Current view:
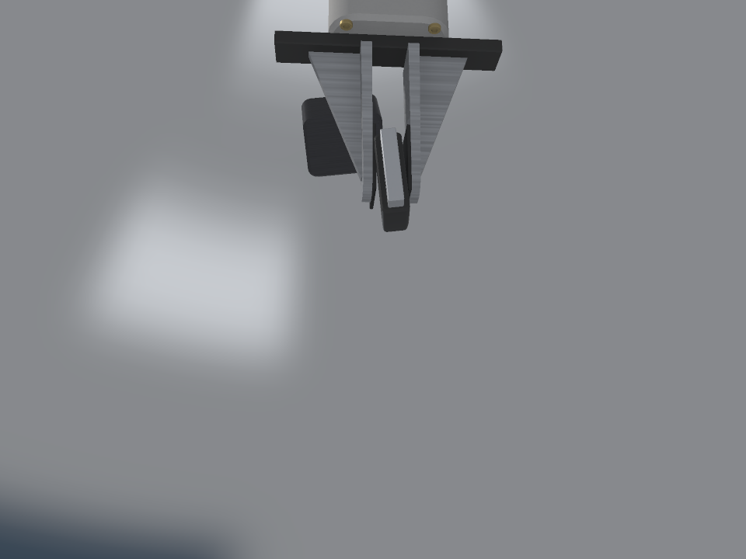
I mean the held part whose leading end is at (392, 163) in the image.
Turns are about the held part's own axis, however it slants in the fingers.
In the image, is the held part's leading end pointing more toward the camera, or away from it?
toward

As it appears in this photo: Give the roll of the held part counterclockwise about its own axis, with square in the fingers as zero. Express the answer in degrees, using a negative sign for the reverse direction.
+6

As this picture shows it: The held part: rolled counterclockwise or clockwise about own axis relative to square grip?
counterclockwise

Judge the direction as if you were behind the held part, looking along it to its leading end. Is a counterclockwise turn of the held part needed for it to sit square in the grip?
yes
